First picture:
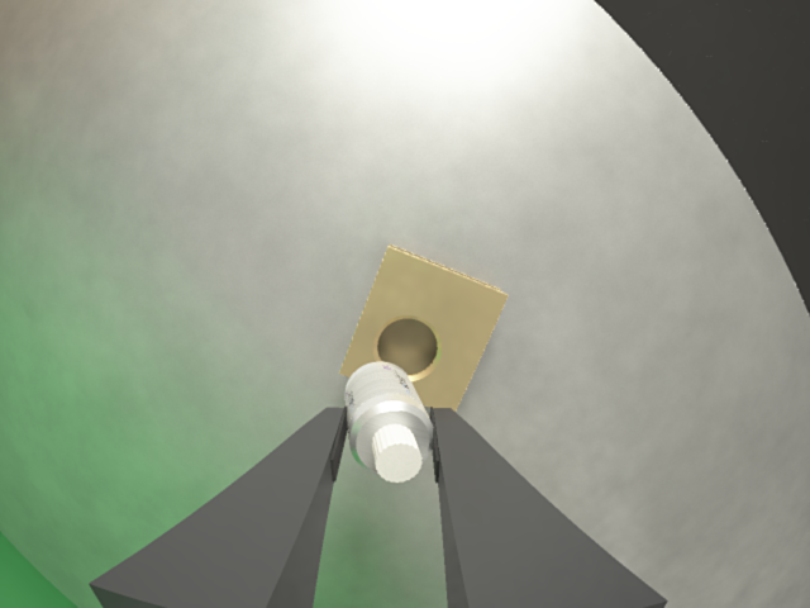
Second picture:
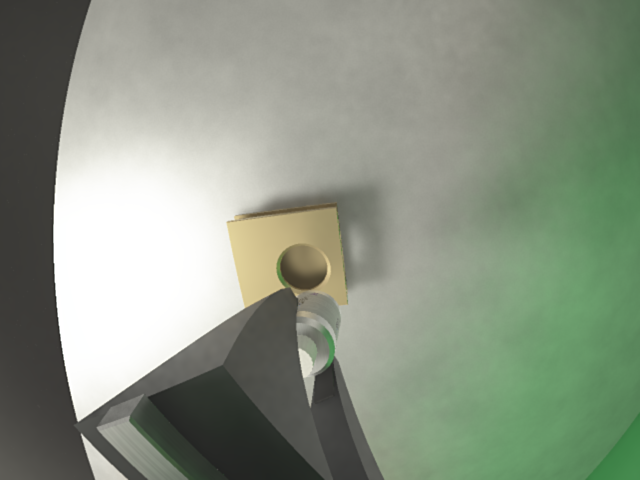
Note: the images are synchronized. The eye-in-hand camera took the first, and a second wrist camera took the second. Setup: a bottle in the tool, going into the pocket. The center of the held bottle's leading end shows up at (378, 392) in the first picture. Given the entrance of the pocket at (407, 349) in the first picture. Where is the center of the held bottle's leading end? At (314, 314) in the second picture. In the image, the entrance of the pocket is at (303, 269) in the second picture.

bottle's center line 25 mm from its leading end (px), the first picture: (386, 419)
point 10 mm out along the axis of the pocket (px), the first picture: (407, 355)
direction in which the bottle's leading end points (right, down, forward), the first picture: [-0.16, -0.19, 0.97]
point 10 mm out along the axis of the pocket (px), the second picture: (301, 275)
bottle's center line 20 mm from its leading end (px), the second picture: (308, 329)
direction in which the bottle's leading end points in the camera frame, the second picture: [0.12, -0.13, 0.98]
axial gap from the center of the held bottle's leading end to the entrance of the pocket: 44.1 mm
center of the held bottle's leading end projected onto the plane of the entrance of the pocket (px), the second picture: (319, 281)
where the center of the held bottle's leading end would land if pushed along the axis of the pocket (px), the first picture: (383, 358)
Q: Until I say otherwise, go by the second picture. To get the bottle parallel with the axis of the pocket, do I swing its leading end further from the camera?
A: no
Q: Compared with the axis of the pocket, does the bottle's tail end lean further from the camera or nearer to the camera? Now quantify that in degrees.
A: 7.5° nearer
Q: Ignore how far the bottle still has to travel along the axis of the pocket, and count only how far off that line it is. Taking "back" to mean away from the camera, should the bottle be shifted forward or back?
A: forward
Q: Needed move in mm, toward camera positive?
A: 5.6 mm
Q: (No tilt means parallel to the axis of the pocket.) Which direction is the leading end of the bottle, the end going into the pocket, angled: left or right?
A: right
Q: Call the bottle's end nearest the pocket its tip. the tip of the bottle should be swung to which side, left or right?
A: left
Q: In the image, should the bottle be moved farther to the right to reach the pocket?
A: No
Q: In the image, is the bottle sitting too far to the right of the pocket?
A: Yes
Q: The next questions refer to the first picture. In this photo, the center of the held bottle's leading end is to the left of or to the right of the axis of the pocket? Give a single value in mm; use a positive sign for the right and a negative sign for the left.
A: -11.3
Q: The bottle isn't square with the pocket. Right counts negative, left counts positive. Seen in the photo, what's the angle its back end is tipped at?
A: -9.3°
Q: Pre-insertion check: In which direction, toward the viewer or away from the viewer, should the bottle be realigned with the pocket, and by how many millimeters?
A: Toward the viewer, 5.9 mm
